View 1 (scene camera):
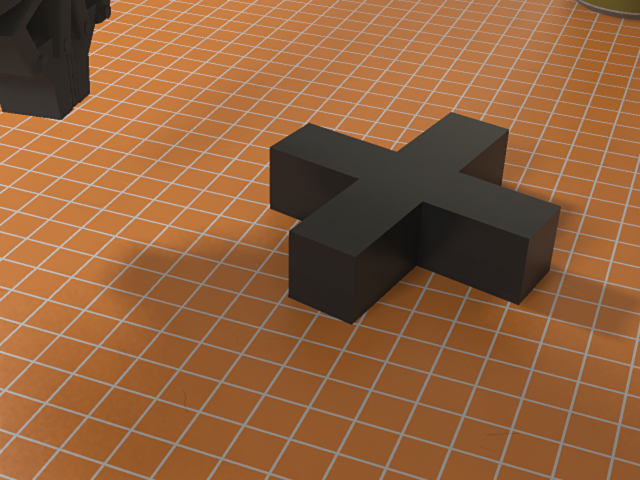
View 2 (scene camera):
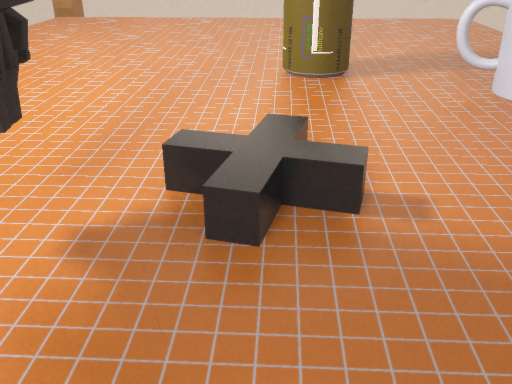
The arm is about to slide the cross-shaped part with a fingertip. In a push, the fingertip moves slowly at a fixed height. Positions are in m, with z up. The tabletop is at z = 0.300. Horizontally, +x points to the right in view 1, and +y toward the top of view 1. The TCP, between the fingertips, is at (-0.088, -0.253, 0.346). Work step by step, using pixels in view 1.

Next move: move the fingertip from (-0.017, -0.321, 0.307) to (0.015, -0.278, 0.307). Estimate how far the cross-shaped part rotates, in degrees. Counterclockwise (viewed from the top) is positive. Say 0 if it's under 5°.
Center of mass: (406, 207)
Path: (252, 328) to (360, 249)
Looking along the push, its line passes 0.002 m left of the center of mass.
That leaves almost no lever to turn it.
Answer: 0
